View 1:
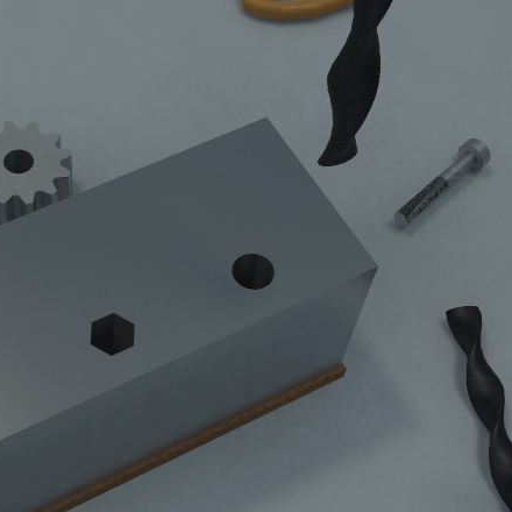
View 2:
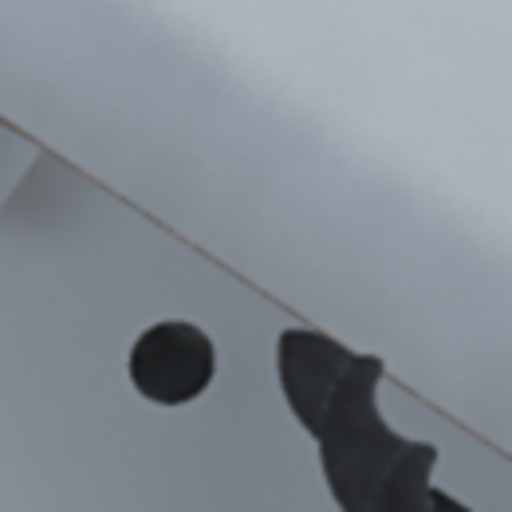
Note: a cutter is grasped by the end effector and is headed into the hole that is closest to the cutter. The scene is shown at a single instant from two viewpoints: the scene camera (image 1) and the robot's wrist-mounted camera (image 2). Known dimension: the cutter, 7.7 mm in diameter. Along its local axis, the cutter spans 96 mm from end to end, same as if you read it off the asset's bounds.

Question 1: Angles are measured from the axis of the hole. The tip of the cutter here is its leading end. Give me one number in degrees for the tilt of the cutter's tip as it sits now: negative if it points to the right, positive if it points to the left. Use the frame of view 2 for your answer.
-10°

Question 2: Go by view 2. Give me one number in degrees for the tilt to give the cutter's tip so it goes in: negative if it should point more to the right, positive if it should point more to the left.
+10°

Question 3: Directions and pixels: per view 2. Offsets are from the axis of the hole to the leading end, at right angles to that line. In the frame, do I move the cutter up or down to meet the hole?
down

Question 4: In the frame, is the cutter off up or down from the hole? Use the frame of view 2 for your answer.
up

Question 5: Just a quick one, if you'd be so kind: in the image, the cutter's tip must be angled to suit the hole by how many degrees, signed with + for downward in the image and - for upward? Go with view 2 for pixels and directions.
+6°

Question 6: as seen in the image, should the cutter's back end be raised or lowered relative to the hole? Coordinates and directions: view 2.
it should be raised.

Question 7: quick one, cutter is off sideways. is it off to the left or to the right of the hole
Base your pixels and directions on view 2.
to the left

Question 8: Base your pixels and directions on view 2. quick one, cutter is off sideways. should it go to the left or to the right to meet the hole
to the right
